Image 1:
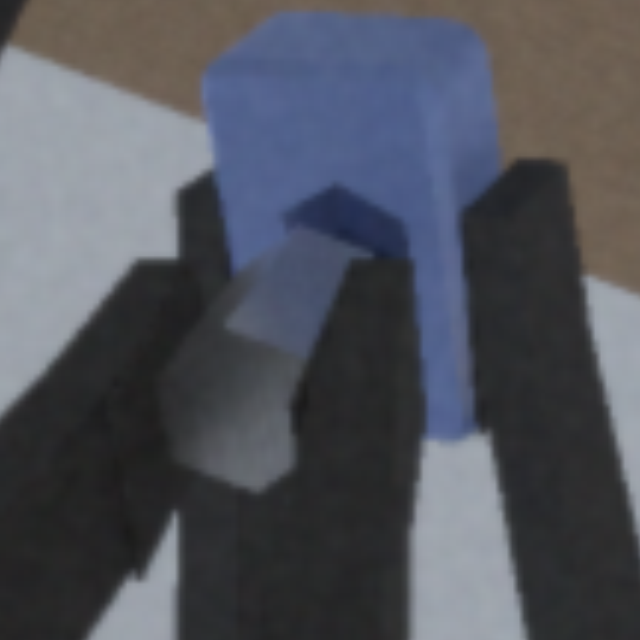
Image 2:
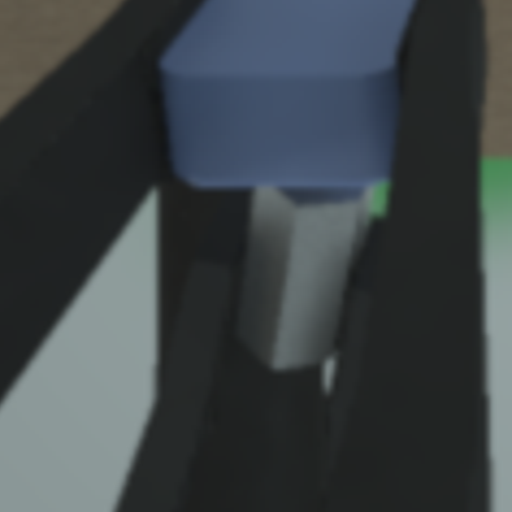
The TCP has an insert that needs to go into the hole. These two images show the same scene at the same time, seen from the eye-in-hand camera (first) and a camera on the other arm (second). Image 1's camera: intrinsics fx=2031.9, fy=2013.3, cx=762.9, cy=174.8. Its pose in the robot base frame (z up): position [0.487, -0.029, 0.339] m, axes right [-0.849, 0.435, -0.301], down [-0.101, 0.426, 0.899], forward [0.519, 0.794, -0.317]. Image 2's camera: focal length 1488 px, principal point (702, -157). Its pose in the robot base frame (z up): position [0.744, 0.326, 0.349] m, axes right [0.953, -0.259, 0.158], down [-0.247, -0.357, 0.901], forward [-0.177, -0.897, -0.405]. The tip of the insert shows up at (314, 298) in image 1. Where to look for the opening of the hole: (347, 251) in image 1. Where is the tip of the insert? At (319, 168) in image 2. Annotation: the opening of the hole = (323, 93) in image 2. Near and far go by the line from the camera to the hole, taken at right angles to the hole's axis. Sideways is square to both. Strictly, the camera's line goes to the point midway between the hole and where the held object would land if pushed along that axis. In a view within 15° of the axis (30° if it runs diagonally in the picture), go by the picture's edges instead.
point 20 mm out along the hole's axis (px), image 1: (269, 337)
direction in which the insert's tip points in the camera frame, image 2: [0.24, -0.86, -0.45]

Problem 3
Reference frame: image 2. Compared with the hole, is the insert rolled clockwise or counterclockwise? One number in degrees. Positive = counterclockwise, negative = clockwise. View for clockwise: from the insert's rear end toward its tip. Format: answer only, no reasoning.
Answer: +5.4
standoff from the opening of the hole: 12.1 mm

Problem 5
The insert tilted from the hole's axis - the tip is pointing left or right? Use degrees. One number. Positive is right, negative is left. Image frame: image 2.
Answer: +10.7

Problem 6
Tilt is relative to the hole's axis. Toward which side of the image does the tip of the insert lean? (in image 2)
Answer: Right

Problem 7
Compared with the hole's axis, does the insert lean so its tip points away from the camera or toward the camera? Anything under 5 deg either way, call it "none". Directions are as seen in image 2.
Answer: toward

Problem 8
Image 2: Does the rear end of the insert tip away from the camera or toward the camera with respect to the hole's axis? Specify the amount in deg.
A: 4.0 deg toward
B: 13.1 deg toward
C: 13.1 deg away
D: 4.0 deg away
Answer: C
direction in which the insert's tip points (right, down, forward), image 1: [0.01, -0.28, 0.96]
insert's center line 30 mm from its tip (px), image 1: (244, 403)
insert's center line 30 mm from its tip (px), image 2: (294, 319)
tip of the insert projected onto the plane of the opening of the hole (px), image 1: (360, 248)
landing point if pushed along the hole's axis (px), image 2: (312, 91)

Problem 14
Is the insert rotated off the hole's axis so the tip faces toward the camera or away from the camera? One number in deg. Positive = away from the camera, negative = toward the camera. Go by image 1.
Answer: +16.5

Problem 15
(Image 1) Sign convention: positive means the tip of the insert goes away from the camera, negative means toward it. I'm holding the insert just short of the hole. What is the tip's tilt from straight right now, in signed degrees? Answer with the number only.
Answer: 16.5
